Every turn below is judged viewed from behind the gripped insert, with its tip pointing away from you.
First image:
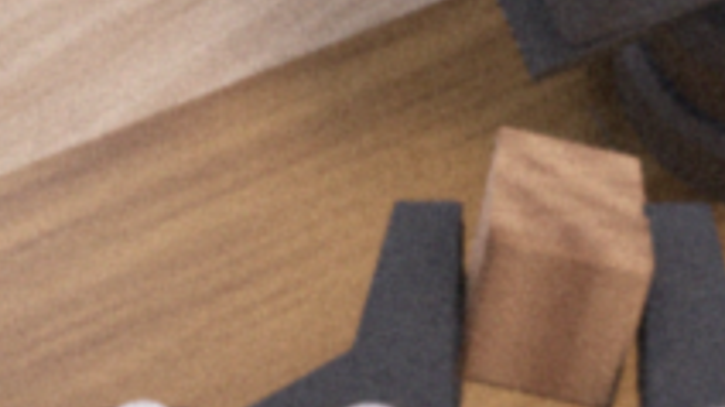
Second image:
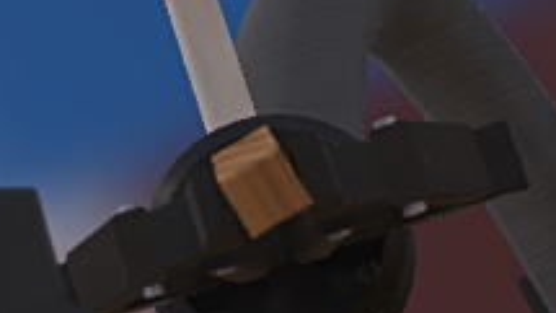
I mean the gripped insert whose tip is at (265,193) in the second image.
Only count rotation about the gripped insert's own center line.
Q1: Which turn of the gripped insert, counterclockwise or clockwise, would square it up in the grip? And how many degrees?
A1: counterclockwise, 13 degrees

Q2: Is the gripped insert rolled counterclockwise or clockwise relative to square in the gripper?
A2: clockwise
